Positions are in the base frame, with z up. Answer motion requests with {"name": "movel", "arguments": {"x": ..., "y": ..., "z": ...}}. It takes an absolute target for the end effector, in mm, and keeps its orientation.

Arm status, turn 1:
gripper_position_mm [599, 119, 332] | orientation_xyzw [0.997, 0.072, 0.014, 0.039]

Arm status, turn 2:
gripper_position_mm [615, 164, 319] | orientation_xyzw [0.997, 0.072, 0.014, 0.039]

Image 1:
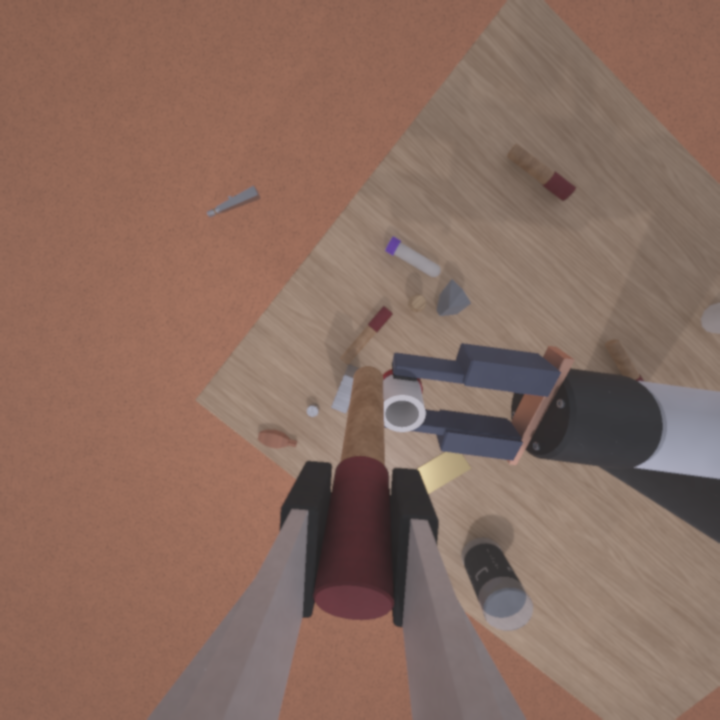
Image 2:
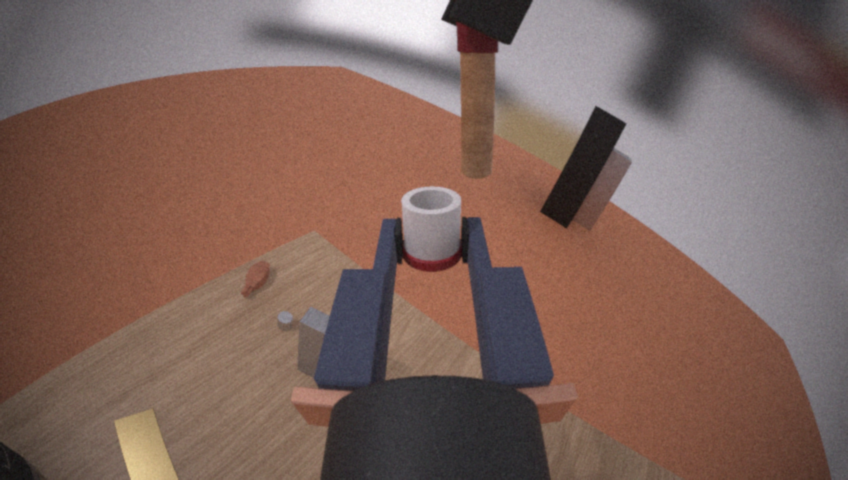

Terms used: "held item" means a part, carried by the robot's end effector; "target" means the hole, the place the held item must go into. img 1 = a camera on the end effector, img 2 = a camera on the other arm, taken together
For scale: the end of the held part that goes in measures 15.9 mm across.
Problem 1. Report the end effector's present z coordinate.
319 mm

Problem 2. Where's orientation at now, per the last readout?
[0.997, 0.072, 0.014, 0.039]

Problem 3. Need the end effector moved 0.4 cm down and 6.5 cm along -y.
{"name": "movel", "arguments": {"x": 615, "y": 99, "z": 315}}
